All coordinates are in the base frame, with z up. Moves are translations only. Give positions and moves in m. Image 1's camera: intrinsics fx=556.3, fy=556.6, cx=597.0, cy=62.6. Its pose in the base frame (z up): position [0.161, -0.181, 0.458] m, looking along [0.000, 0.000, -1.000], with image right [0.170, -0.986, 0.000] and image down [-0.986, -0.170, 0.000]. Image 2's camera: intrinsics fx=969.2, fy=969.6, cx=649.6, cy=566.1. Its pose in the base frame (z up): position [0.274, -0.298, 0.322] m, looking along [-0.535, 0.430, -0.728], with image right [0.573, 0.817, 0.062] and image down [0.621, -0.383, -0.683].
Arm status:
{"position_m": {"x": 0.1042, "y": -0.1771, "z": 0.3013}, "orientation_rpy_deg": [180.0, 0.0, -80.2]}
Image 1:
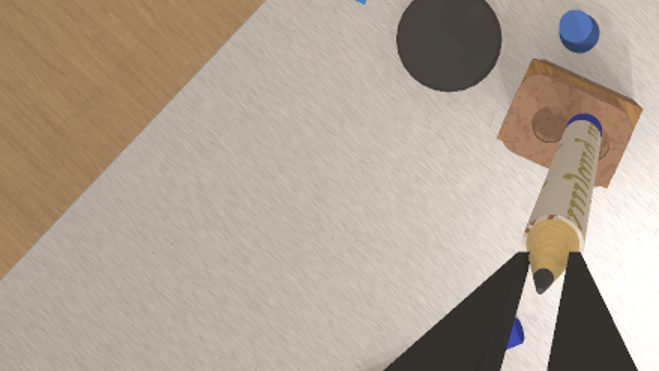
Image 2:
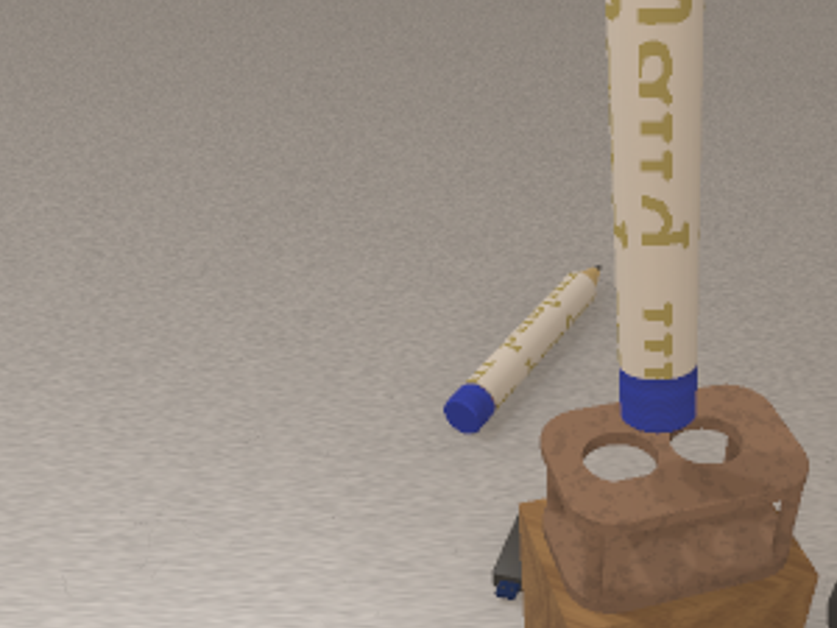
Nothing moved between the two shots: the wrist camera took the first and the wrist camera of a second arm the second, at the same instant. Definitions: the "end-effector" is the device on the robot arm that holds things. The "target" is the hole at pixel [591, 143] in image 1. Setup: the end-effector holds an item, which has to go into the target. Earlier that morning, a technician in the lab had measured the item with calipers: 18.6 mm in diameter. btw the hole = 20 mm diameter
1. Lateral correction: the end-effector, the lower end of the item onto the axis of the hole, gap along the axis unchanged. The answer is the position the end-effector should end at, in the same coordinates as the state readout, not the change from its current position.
{"x": 0.0960, "y": -0.1820, "z": 0.3013}
